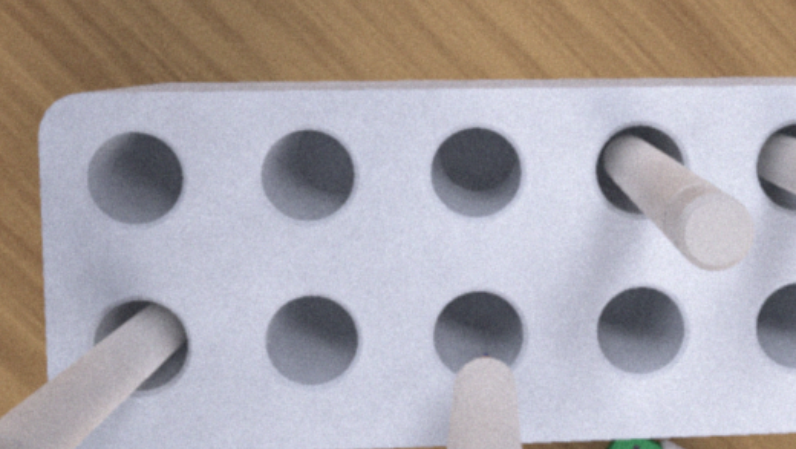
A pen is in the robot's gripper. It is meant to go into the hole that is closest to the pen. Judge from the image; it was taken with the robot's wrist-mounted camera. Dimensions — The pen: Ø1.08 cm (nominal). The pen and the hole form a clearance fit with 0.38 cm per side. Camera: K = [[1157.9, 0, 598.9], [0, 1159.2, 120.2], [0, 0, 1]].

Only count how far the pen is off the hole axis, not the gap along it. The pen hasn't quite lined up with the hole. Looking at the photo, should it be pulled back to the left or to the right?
It should be pulled back to the left.
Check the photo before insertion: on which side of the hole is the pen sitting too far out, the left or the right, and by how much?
The right, 1.5 mm
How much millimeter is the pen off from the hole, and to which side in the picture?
1.5 mm to the right
